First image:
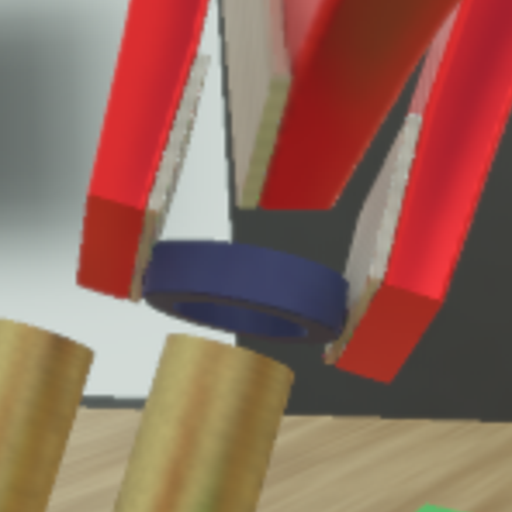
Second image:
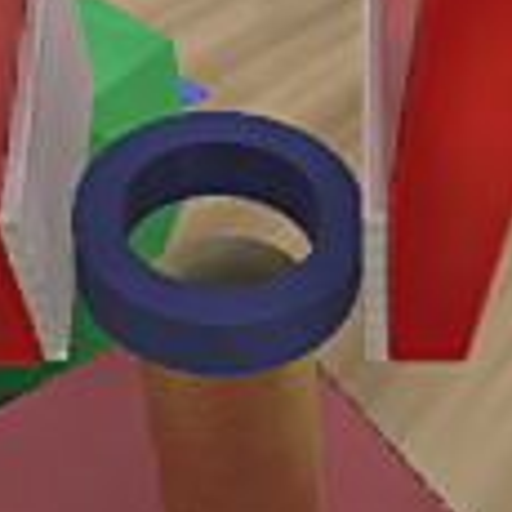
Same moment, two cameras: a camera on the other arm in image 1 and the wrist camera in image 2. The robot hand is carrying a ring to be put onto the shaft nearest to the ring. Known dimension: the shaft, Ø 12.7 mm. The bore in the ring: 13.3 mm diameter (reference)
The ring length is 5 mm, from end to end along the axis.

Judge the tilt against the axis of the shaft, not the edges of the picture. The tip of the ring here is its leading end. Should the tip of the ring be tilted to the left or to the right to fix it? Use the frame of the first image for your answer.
The tip should be tilted to the left.
